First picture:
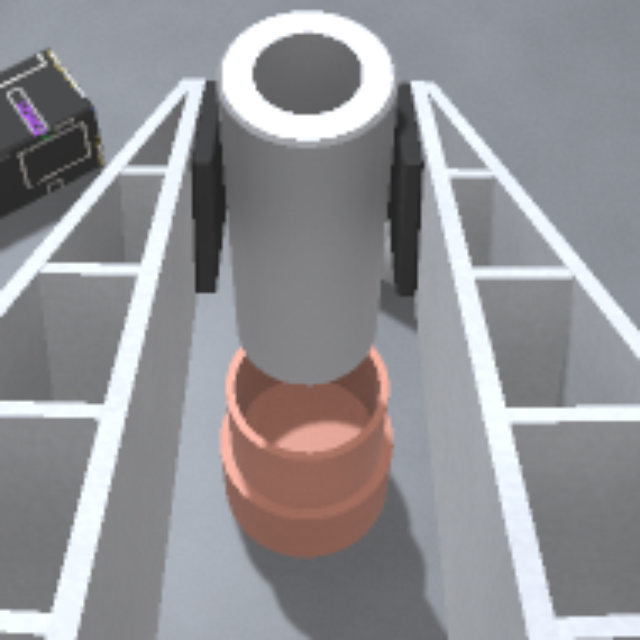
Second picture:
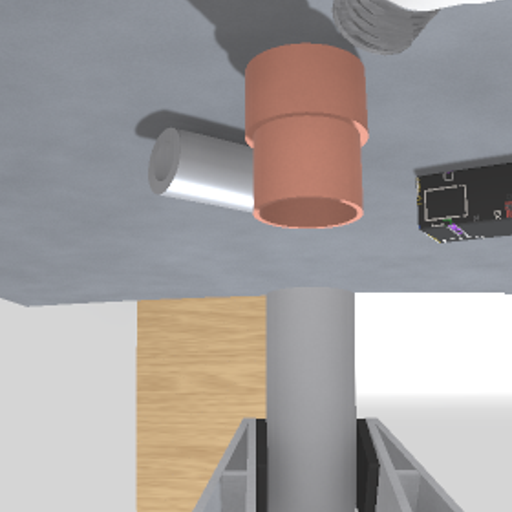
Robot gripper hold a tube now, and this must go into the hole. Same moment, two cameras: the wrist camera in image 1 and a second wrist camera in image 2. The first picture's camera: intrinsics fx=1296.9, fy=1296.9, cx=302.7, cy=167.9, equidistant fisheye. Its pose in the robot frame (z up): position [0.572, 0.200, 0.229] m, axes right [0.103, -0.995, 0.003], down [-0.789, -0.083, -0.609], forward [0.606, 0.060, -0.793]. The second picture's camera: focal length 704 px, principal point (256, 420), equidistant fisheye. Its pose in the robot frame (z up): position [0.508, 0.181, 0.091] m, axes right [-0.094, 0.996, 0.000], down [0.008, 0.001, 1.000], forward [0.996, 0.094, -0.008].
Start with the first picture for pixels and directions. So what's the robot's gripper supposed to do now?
It's lined up and straight, so push it straight in.
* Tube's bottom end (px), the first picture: (306, 323)
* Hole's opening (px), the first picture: (307, 386)
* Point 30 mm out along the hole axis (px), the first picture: (308, 289)
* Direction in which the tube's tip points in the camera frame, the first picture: [0.00, 0.61, 0.79]
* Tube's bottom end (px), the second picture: (310, 295)
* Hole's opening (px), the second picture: (308, 213)
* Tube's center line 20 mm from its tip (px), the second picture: (311, 378)
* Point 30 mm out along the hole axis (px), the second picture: (309, 334)
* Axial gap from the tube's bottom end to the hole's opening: 20.5 mm
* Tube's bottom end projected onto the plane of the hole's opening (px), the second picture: (309, 213)
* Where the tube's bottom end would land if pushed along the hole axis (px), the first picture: (306, 386)
